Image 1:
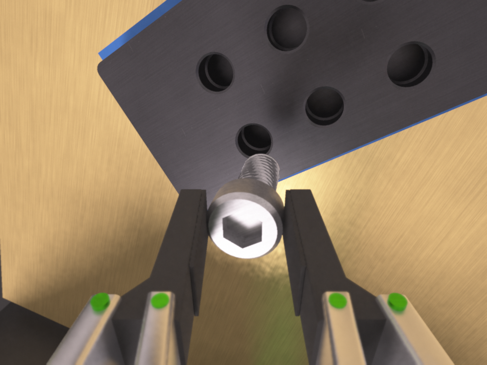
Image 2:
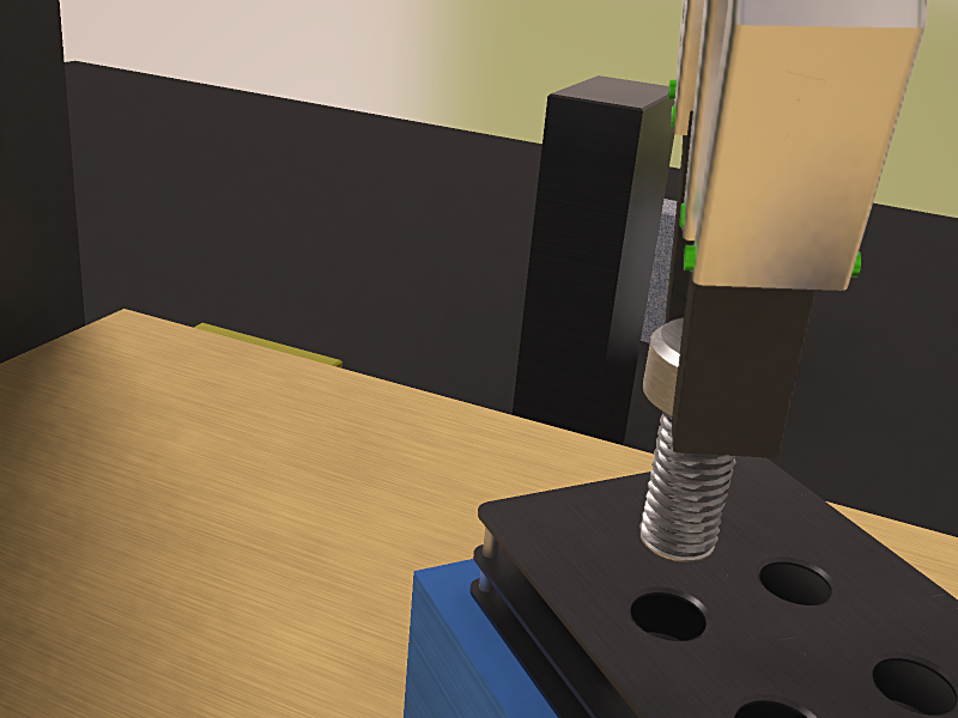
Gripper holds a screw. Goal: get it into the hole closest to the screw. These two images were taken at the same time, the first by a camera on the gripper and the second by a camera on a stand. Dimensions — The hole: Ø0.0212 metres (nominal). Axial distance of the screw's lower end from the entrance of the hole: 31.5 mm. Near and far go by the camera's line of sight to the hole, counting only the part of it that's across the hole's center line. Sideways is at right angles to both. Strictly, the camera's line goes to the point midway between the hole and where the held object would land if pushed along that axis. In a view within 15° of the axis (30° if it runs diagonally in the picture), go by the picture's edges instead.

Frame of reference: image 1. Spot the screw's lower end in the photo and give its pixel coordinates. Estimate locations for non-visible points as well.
(261, 169)
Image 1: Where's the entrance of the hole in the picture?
(253, 141)
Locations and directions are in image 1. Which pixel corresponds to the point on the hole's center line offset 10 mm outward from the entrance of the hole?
(250, 147)
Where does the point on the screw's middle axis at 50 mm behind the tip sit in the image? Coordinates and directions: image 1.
(245, 219)
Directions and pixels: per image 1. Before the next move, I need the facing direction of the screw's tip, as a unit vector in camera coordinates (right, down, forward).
[0.19, -0.43, 0.88]
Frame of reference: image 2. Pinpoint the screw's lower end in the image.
(676, 539)
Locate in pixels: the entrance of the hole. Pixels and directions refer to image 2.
(668, 613)
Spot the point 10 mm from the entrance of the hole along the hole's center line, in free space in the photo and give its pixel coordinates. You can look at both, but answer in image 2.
(674, 584)
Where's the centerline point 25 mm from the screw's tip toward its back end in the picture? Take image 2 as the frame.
(694, 458)
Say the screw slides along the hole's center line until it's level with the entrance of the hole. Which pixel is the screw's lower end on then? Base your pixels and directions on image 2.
(657, 636)
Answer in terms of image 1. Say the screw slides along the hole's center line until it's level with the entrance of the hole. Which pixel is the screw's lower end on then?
(271, 149)
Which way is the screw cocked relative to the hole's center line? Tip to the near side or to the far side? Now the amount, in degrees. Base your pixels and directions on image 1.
Far side, 1°
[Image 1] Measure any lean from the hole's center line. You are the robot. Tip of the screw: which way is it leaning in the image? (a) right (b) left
b
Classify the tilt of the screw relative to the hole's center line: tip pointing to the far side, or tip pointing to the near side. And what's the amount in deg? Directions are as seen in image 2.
Far side, 3°
